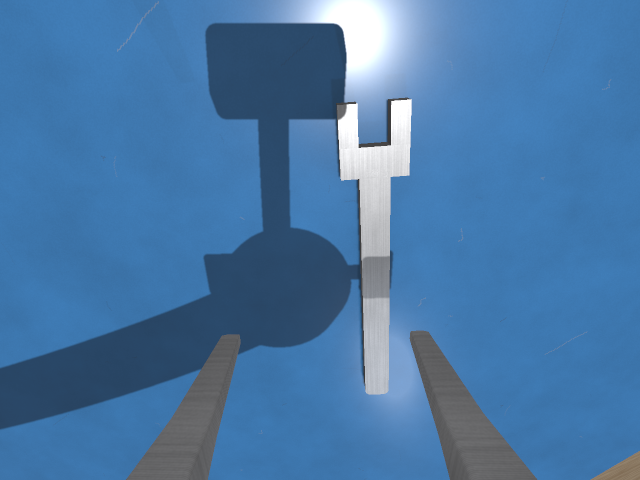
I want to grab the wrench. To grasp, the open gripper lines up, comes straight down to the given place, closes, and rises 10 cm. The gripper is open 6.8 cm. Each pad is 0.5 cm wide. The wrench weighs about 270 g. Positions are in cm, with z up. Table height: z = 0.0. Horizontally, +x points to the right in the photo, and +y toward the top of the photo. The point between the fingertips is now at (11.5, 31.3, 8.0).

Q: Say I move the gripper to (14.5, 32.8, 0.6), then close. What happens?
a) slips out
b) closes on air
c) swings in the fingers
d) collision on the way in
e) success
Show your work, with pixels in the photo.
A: Open fingertips: (316, 228) and (437, 225)
Their height above the table: 0.6 cm
Way in: clear.
The fingers overlap it by 0.3 cm from their tips.
Width at the pads: 1.5 cm
Once gripped, the pads press on it head-on.
Weight: about 270 g
Center of mass: (374, 259), 2.2 cm horizontally from the middle of where it's gripped
The pads can hold that.
Answer: e

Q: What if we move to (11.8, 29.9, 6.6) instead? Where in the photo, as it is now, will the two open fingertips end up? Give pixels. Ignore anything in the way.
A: (257, 340) and (407, 337)

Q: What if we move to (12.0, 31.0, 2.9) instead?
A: (269, 276) and (398, 273)

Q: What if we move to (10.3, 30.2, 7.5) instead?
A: (217, 349) and (377, 346)

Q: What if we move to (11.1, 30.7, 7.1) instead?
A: (237, 333) and (396, 330)

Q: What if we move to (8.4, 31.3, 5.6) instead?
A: (183, 303) and (331, 300)

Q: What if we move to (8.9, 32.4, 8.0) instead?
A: (171, 315) and (346, 311)
